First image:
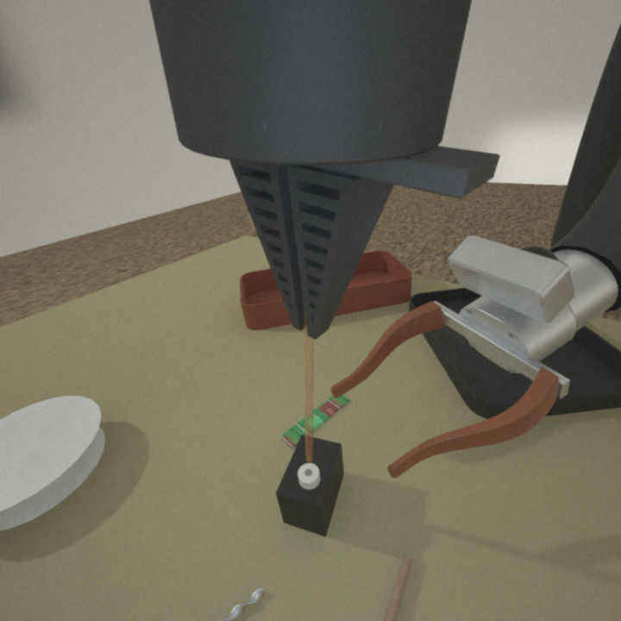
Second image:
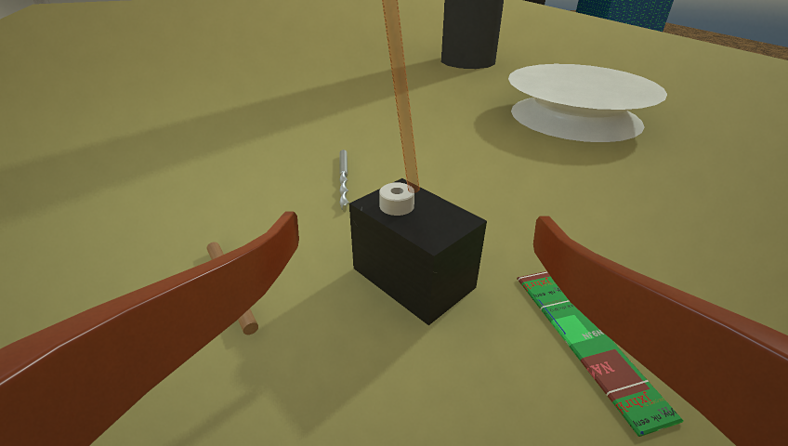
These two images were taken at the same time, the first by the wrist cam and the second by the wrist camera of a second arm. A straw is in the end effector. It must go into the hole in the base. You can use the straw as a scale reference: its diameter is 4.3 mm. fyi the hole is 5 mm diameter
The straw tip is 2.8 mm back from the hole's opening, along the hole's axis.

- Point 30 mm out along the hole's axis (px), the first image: (303, 439)

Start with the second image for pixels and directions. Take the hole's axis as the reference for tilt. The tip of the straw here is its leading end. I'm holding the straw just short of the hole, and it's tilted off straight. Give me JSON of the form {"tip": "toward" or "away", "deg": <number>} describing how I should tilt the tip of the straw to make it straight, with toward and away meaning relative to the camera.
{"tip": "toward", "deg": 2.8}

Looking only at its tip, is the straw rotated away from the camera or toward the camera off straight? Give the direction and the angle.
Away from the camera, 2.8°
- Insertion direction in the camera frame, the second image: [0.00, 0.82, 0.58]
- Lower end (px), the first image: (309, 459)
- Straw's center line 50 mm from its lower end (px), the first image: (309, 408)

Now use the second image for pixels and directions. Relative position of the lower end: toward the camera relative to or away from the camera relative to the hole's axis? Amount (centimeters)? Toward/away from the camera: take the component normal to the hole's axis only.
Toward, 0.37 cm
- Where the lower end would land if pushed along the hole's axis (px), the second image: (413, 196)

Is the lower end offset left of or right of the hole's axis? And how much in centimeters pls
Right, 0.62 cm
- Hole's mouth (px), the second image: (397, 190)
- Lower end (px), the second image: (413, 189)

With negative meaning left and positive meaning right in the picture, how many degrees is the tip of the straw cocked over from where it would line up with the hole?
7.9°
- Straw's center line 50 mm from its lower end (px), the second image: (395, 47)
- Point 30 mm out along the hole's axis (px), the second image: (397, 113)
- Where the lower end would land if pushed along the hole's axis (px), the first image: (309, 461)
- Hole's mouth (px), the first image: (308, 472)
